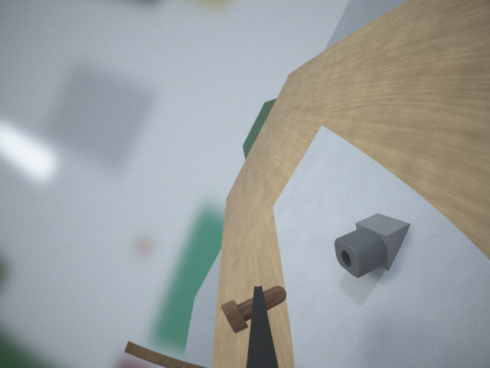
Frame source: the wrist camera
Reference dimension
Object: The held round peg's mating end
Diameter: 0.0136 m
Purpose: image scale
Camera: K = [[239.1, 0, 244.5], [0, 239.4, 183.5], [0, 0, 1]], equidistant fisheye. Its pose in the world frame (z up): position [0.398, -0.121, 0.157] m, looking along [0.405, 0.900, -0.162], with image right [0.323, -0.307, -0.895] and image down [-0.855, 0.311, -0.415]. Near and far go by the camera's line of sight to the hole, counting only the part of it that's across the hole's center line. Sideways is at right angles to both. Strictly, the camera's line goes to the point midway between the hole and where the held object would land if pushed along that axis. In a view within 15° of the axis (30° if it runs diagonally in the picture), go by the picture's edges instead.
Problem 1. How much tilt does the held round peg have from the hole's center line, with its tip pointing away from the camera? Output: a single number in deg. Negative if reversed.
6
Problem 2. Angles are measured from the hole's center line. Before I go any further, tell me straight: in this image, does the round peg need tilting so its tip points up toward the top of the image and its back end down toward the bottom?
No
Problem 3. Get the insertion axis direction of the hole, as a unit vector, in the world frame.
[0.59, -0.28, -0.75]
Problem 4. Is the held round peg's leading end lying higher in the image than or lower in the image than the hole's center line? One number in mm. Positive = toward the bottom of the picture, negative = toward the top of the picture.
4.9
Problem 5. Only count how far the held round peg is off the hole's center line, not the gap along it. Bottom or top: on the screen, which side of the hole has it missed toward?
bottom
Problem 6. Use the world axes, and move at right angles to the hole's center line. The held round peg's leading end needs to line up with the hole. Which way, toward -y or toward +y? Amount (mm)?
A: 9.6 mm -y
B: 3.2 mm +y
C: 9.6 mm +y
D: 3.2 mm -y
C
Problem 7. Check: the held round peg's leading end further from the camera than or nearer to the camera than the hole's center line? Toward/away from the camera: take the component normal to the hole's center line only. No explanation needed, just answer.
Nearer
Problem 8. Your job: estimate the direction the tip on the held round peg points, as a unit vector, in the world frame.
[0.71, -0.14, -0.69]
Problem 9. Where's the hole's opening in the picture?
(346, 258)
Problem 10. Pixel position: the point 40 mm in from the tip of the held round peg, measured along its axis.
(235, 316)
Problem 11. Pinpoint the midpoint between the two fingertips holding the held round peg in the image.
(258, 301)
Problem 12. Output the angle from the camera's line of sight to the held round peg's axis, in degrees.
77°
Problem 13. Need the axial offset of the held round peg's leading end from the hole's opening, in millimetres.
57.0 mm
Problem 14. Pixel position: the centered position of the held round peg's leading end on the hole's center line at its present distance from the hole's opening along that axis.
(281, 285)
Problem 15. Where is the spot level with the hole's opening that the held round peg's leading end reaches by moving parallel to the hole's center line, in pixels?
(352, 262)
